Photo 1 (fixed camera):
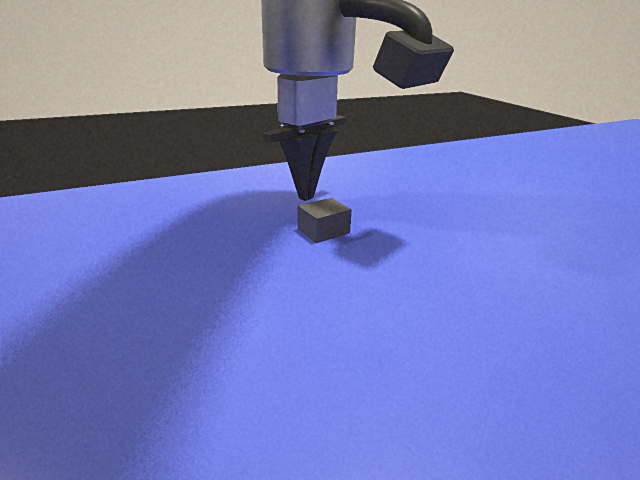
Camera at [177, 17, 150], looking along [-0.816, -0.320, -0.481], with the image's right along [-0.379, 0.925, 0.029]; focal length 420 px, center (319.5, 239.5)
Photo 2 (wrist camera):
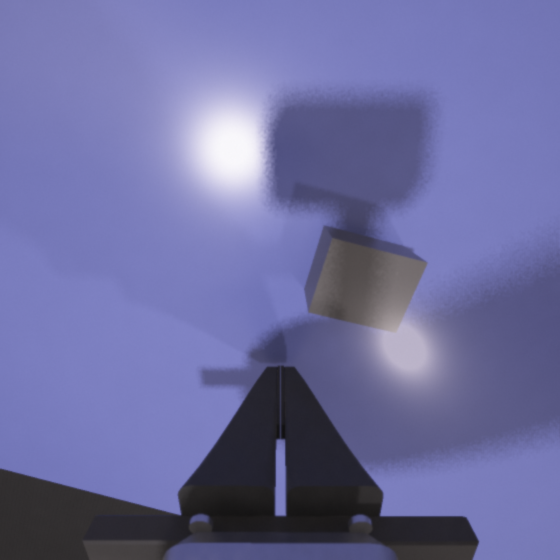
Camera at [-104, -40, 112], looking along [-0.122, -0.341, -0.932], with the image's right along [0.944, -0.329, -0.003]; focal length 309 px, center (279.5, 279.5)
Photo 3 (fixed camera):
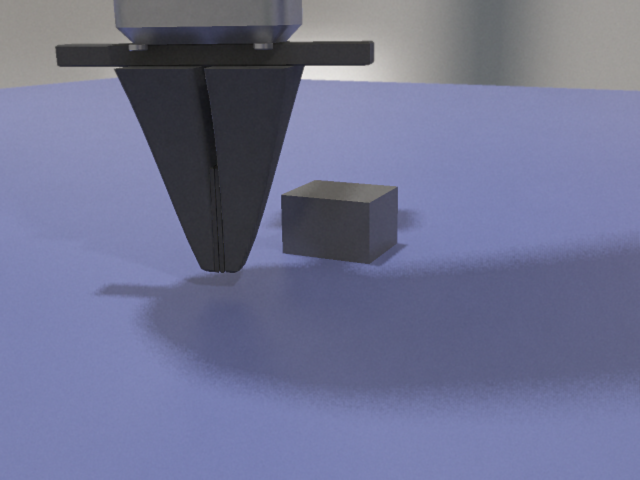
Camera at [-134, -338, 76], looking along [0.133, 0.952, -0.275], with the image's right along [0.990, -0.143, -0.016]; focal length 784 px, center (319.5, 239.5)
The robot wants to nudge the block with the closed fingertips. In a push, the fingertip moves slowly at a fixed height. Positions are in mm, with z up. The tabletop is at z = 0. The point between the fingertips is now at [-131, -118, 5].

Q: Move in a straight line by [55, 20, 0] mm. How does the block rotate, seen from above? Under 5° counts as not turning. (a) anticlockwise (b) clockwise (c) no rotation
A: a
